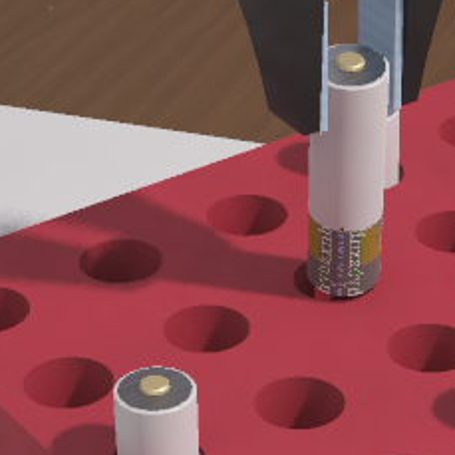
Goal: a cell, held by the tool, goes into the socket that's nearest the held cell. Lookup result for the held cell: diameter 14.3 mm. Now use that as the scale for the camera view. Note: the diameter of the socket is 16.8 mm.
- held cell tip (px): (343,273)
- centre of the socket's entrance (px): (334,278)
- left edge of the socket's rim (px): (292,278)
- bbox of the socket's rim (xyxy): [292, 256, 377, 301]
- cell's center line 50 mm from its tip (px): (350,64)
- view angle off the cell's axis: 49 degrees
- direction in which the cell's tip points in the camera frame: [-0.04, 0.73, 0.68]
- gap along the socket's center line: 2.9 mm
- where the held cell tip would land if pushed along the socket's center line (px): (343,285)
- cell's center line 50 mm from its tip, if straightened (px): (344,43)

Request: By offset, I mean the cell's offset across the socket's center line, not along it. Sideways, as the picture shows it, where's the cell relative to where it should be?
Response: Too far right

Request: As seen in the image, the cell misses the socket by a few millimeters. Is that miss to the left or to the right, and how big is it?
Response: To the right, 1.7 mm

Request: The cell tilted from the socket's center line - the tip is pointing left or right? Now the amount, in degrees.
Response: left, 1 degree

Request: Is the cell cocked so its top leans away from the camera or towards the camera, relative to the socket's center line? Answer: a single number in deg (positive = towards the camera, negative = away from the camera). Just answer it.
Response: +9

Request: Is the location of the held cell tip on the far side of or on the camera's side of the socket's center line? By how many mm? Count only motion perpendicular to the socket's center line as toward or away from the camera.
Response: camera's side, 2.7 mm

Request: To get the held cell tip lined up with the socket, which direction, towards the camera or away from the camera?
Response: away
